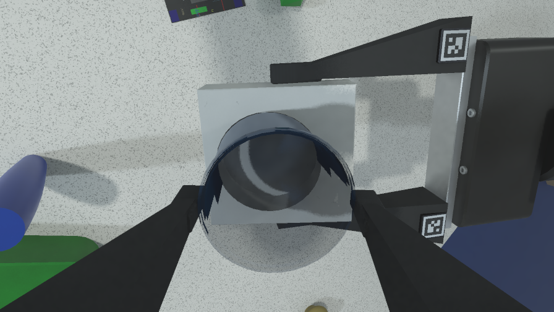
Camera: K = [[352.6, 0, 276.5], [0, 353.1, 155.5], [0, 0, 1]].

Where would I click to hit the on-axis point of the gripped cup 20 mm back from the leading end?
(271, 177)
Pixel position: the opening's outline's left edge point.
(216, 158)
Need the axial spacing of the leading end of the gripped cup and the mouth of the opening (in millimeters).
4.0
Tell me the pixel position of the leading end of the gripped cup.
(268, 163)
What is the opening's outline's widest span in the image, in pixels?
105
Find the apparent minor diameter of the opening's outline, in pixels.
98
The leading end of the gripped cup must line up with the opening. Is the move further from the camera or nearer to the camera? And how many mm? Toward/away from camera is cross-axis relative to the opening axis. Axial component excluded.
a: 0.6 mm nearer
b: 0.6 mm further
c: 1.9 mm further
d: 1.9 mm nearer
c
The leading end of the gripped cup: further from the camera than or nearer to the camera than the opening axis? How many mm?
1.9 mm nearer
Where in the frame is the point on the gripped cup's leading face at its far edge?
(263, 209)
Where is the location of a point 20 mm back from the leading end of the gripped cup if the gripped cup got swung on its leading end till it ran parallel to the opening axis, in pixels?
(266, 177)
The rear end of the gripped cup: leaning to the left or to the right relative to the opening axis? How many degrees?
7° right
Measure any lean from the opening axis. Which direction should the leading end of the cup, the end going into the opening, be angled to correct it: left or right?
right
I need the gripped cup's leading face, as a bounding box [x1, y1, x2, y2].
[216, 112, 318, 209]
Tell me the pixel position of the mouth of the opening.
(268, 163)
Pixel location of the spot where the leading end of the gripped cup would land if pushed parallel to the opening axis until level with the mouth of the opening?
(268, 160)
